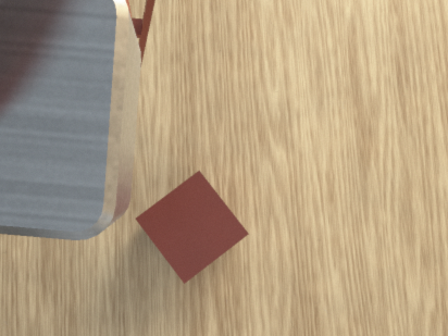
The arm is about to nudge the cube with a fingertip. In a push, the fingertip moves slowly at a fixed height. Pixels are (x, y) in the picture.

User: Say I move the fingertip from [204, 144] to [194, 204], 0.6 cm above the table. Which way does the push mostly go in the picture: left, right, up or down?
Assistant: down

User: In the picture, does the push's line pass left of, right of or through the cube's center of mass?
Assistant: Through it

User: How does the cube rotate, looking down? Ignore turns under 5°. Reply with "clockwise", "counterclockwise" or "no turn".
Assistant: no turn
